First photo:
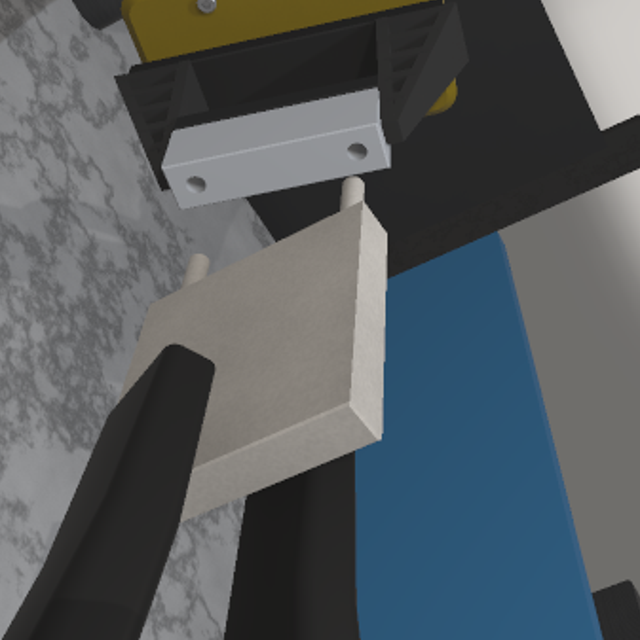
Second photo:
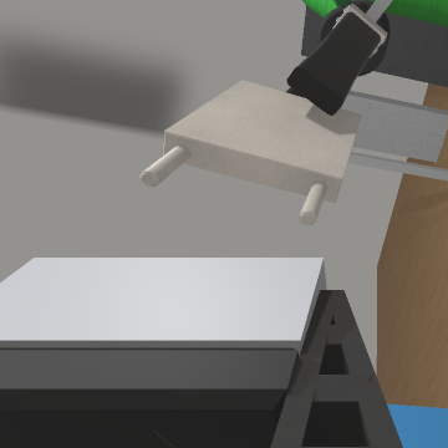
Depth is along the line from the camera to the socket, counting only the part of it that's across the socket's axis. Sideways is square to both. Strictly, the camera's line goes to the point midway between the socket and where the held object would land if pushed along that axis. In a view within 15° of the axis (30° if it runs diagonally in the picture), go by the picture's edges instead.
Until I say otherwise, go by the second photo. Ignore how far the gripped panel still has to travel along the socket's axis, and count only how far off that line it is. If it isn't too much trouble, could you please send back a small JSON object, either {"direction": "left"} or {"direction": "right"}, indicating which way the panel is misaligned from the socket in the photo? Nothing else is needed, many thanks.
{"direction": "left"}

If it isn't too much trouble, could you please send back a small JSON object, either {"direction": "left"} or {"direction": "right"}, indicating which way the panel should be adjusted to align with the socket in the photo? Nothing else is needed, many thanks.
{"direction": "right"}

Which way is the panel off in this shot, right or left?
It's off to the left.

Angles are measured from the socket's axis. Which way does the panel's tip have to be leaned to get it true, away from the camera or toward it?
Toward
